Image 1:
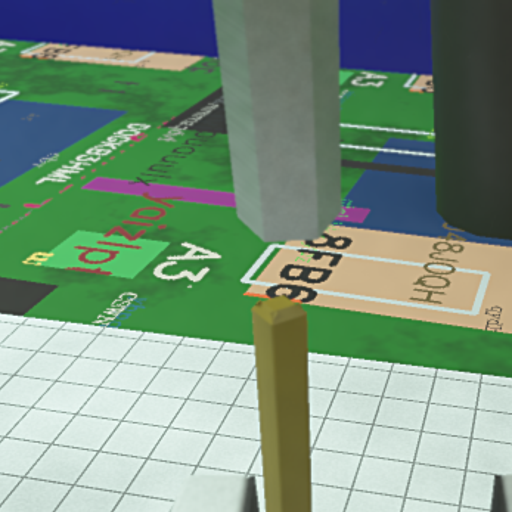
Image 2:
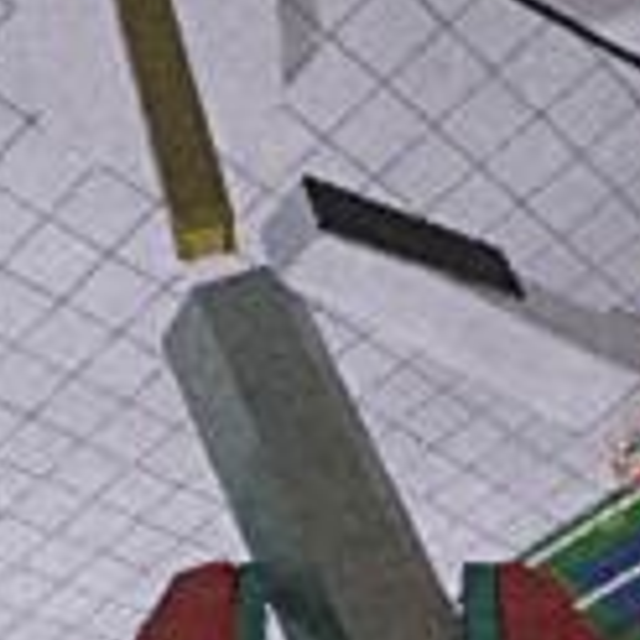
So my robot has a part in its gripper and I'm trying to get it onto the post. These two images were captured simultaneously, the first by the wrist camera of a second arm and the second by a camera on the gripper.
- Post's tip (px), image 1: [278, 302]
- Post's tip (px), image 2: [207, 242]
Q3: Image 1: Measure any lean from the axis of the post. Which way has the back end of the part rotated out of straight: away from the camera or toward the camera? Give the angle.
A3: Toward the camera, 10.5°
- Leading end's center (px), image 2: [231, 318]
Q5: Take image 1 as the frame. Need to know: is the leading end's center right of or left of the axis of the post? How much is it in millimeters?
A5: 2.1 mm right
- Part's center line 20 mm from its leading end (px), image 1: [281, 84]
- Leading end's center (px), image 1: [289, 215]
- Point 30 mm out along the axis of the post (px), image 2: [267, 463]
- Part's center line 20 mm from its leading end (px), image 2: [306, 483]
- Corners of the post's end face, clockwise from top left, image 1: [255, 300], [284, 291], [302, 305], [272, 314]
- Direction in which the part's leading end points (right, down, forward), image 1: [-0.01, 0.73, 0.69]
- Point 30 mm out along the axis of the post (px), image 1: [269, 103]
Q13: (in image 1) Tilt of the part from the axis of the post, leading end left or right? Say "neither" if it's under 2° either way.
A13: neither
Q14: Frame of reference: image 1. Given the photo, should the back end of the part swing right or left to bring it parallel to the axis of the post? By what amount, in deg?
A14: 1.4° right
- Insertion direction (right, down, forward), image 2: [-0.24, -0.82, 0.52]
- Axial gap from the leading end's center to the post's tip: 13.6 mm
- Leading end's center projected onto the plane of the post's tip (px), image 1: [292, 298]
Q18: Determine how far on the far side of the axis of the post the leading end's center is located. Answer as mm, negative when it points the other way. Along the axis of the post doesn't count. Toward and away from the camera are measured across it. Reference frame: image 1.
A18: 1.2
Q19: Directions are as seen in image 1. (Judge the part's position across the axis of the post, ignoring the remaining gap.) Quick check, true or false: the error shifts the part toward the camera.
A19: False
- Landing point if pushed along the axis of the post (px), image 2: [205, 224]
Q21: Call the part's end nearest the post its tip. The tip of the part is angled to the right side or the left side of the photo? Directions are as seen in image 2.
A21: It is angled to the left side.
